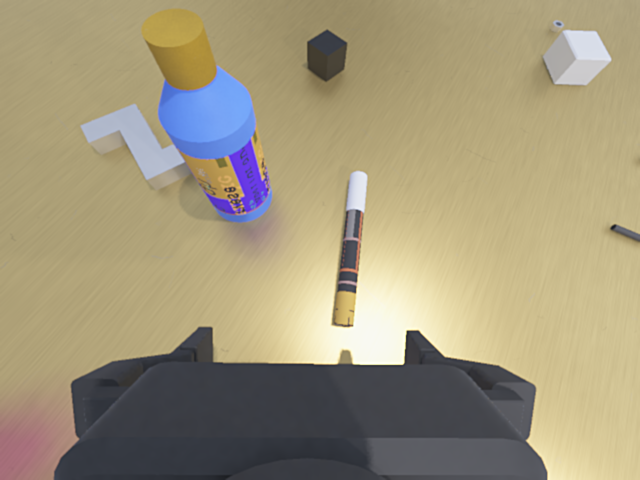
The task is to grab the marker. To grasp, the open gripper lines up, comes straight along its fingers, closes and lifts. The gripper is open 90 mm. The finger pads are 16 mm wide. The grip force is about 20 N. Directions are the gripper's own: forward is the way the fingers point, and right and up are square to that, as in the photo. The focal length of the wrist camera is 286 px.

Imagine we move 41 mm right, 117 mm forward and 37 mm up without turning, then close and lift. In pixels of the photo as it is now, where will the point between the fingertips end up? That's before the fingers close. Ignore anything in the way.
[360, 238]

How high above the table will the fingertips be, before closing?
13 mm

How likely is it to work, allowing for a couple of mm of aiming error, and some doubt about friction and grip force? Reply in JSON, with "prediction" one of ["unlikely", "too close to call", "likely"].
{"prediction": "likely"}

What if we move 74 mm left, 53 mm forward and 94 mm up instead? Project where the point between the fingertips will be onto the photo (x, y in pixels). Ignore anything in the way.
[191, 153]

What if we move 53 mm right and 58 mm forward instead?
[389, 304]
